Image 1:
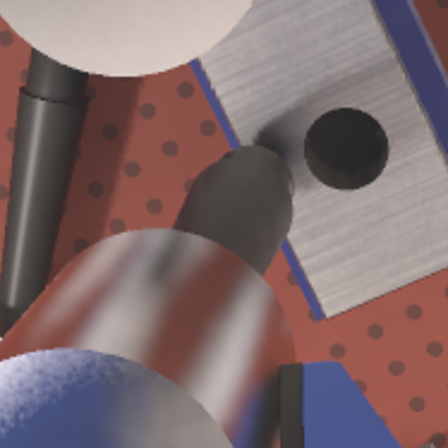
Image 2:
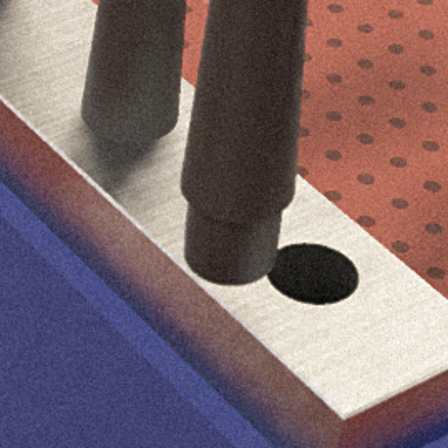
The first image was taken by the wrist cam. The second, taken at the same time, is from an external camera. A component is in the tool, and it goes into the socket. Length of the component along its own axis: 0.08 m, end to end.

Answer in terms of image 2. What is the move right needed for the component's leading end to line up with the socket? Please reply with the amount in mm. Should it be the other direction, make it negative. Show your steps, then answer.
Tip at (229,256), socket at (312,273)
Gap along the axis ≈ 6.7 mm
Pushed straight in, it lands at (221,298)
Its miss has a component of 83.8 px left
Scale that way ≈ 8.32 px/mm
Offset = 83.8 / 8.32 = 10.1 mm
Answer: 10.1
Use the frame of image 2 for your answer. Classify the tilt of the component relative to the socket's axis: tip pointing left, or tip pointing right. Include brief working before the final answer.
Tip at (229,256)
30 mm back along its center line: (253,46)
If it were straight, that would be at (267,44)
The difference has a component of 12.7 px left
At about 9.43 px/mm, that's 12.7 / 9.43 = 1.3 mm
Its back end leans asin(1.3 / 30) = 2° that way, so its tip points right
Answer: right
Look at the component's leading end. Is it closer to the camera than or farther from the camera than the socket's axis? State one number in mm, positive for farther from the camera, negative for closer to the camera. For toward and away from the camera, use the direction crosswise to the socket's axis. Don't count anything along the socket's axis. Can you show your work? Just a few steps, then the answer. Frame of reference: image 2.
Image 2: tip at (229,256), socket at (312,273)
Image 1: tip at (252,185), socket at (346,149)
Let g be the gap along the axis, d the offset away from image 2's camera, and s the offset to the right in image 2
s ≈ -10.1 mm
In image 2 it looks 0.1 mm out along the axis: 0.76 g + 0.65 d + 0.02 s = 0.1
In image 1 it looks 5.5 mm out along the axis: 0.24 g - 0.92 d + 0.3 s = 5.5
Solving: g = 6.8 mm, d = -7.5 mm
Answer: -7.5
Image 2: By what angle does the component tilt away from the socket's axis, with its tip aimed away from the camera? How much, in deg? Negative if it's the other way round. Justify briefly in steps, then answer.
If it were straight, the component would be seen about 50° from end-on
It's seen about 48° from end-on
Its back end leans 50 - 48 = 2° closer to the camera, so its tip points farther from the camera
Answer: 2
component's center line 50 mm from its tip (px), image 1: (173,336)
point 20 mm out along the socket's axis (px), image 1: (343,189)
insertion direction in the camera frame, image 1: [0.08, -0.17, 0.98]
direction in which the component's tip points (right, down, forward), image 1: [0.13, -0.17, 0.98]
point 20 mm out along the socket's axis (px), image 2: (341,142)
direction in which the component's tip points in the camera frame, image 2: [0.03, 0.67, 0.74]
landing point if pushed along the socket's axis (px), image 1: (256,172)
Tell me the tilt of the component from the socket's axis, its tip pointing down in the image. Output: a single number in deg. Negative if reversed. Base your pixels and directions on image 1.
0
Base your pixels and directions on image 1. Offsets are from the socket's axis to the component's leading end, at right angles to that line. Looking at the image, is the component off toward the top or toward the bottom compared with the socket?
It's off toward the bottom of the image.
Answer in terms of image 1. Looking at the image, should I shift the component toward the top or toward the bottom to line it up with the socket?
Shift it toward the top of the image.
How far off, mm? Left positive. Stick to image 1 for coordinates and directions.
12.1 mm
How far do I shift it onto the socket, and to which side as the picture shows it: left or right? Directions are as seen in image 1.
12.1 mm to the right
